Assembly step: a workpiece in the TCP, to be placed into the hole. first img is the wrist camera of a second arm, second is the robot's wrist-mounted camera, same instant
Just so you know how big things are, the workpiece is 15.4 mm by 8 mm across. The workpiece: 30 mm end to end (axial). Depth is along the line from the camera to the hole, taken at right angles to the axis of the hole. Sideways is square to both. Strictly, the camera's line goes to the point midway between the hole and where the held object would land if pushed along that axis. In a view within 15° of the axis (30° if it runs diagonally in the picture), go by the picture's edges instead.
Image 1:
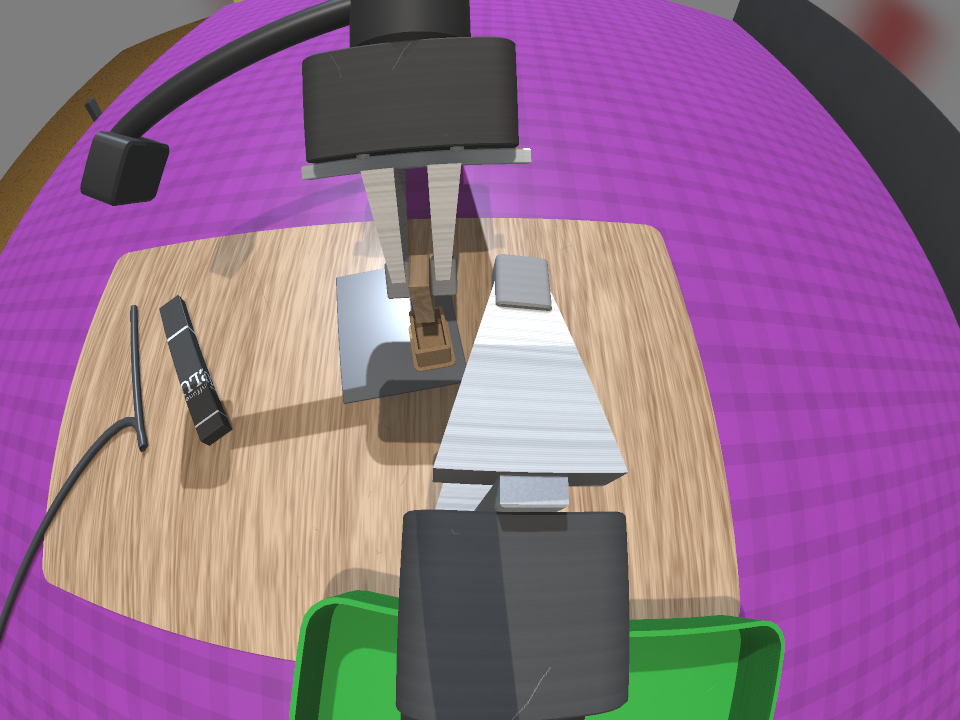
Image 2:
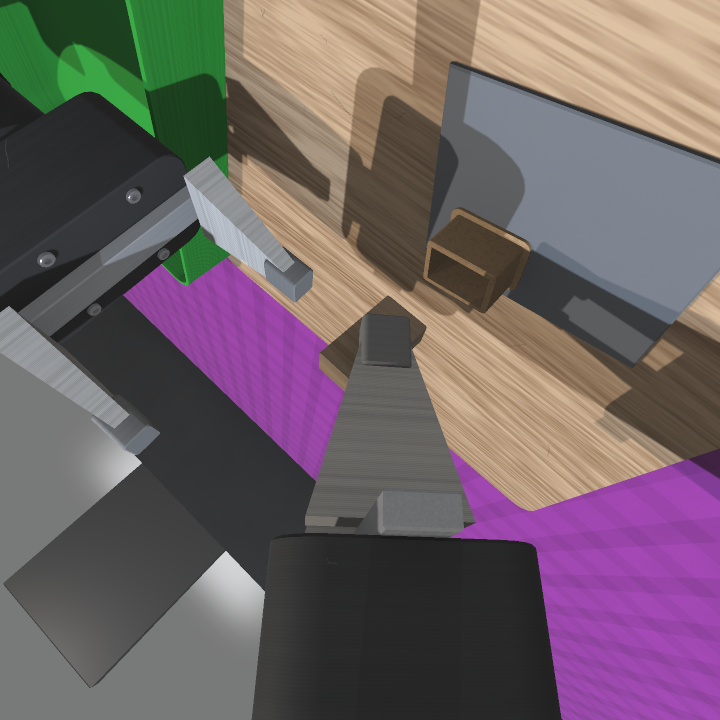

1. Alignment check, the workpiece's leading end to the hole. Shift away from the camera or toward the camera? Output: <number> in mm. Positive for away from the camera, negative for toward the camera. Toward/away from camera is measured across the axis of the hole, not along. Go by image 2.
-1
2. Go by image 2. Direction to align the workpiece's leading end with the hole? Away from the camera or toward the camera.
Toward
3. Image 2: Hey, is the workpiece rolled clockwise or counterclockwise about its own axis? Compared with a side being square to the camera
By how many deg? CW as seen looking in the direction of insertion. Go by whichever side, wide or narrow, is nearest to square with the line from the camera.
Counterclockwise, 15.9°
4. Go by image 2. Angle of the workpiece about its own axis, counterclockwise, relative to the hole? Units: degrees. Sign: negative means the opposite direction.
-8.9
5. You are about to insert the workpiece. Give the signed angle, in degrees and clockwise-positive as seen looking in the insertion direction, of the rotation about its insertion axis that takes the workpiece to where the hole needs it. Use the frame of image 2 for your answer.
-8.9°
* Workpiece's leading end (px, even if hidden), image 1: (426, 308)
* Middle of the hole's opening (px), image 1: (429, 328)
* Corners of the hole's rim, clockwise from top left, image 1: (412, 313), (439, 308), (446, 344), (418, 349)
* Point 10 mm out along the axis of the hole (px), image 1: (427, 318)
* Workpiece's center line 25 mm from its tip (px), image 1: (419, 276)
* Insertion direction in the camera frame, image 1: [-0.03, 0.43, 0.90]
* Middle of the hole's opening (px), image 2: (456, 278)
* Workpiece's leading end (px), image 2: (406, 317)
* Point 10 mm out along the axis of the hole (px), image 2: (437, 296)
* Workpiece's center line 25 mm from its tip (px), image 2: (349, 368)
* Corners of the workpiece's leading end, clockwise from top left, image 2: (390, 297), (425, 325), (420, 336), (387, 308)
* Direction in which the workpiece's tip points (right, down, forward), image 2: [0.68, -0.61, 0.41]
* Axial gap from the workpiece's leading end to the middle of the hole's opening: 23 mm
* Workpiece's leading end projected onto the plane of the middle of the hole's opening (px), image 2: (449, 274)
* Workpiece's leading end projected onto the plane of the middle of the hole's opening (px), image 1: (429, 333)
